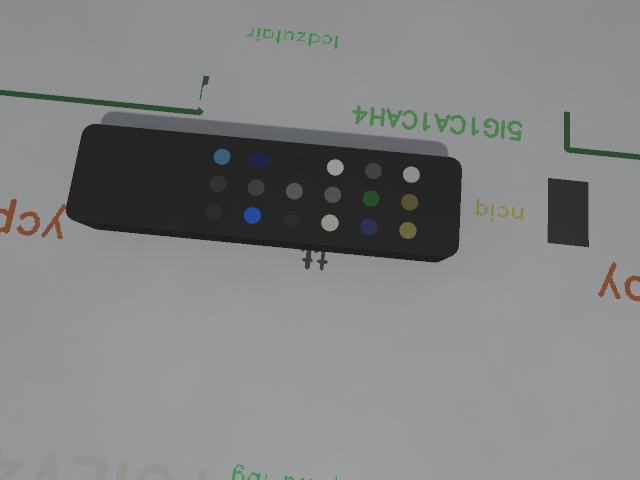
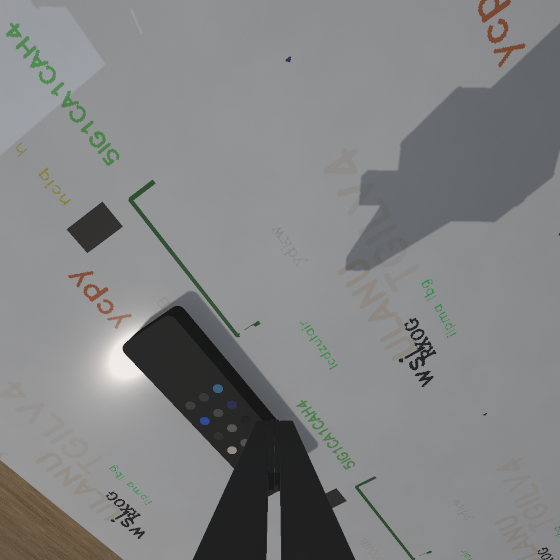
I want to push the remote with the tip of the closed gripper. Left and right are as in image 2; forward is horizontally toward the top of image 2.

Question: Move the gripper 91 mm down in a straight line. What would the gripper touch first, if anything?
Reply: The table
